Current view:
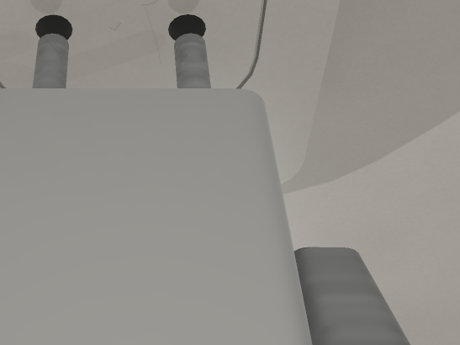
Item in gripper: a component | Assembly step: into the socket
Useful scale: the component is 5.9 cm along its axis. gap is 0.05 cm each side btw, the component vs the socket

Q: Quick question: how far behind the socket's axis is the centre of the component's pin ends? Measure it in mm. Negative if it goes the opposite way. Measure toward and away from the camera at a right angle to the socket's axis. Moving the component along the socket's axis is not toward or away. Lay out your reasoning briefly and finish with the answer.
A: Leading end at [121, 43], socket at [120, 29]
Gap along the axis ≈ 3.2 mm
Pushed straight in, it lands at [121, 28]
Its miss has a component of 0.5 px toward the viewer
Scale that way ≈ 5.44 px/mm
Offset = 0.5 / 5.44 = 0.1 mm
Final answer: -0.1
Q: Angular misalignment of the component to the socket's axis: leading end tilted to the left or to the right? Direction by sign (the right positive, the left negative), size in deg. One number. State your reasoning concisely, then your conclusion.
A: Leading end at [121, 43]
30 mm back along its center line: [121, 218]
If it were straight, that would be at [121, 217]
The difference has a component of 0.2 px to the left
At about 9.03 px/mm, that's 0.2 / 9.03 = 0.0 mm
Its back end leans asin(0.0 / 30) = 0° that way
Final answer: 0
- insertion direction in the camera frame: [0.03, -0.65, 0.76]
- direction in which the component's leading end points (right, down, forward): [0.03, -0.65, 0.76]
